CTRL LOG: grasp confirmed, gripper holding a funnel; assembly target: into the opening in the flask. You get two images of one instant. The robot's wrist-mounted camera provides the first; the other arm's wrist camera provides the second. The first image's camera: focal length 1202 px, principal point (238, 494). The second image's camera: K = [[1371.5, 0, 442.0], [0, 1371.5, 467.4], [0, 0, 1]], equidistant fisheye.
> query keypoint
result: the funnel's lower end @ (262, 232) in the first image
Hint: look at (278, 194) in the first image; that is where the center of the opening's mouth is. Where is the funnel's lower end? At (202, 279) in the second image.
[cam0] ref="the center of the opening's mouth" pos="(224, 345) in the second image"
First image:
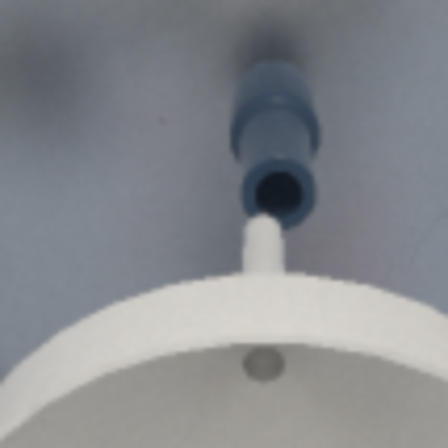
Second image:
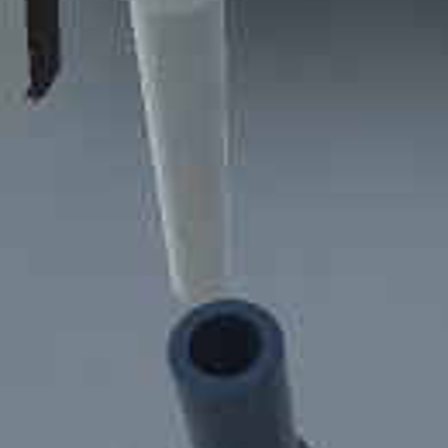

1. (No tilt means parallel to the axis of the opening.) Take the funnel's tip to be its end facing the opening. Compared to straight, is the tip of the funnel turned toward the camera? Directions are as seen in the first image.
Yes

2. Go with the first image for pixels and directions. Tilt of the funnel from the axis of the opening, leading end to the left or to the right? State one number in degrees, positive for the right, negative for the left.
0.6
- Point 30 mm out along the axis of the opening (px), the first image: (283, 268)
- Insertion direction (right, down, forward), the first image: [0.01, -0.55, 0.84]
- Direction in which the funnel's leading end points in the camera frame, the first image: [0.01, -0.60, 0.80]
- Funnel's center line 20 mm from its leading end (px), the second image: (189, 141)
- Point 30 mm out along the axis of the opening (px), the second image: (188, 156)
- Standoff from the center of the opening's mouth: 16 mm
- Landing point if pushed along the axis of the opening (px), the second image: (220, 367)
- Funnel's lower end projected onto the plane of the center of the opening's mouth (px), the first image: (261, 197)

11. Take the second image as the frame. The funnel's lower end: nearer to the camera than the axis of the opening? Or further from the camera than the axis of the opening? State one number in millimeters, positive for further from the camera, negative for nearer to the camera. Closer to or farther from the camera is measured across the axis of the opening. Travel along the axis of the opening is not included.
-3

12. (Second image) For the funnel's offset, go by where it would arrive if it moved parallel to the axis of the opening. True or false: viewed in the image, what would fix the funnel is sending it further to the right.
True

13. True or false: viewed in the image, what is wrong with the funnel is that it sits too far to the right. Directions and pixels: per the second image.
False
